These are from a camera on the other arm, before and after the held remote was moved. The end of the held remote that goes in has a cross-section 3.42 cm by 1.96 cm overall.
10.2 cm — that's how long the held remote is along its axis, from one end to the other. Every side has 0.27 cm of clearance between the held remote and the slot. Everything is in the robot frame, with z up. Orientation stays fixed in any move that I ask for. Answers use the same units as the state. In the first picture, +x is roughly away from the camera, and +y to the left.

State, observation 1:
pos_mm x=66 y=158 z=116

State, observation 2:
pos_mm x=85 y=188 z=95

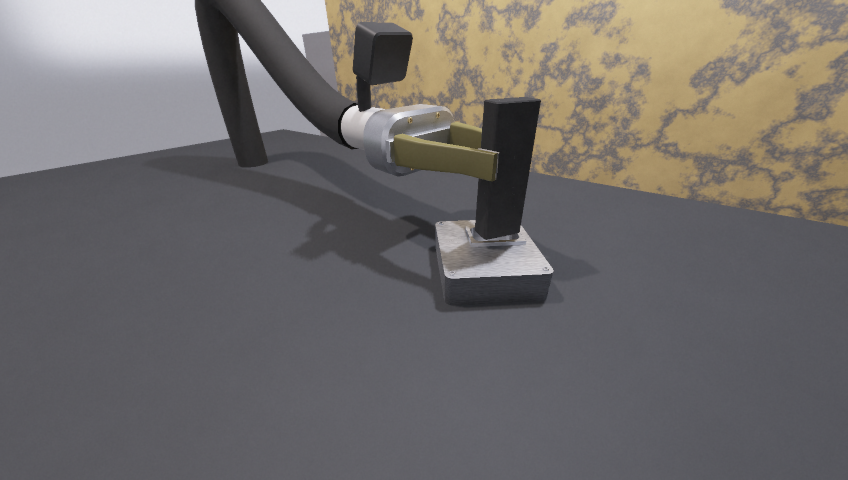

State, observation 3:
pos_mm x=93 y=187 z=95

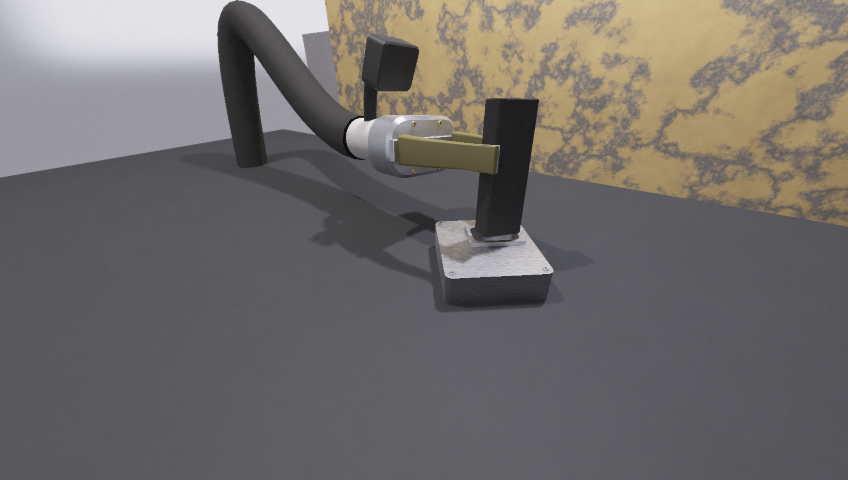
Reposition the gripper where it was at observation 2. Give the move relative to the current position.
x=-8 y=1 z=0
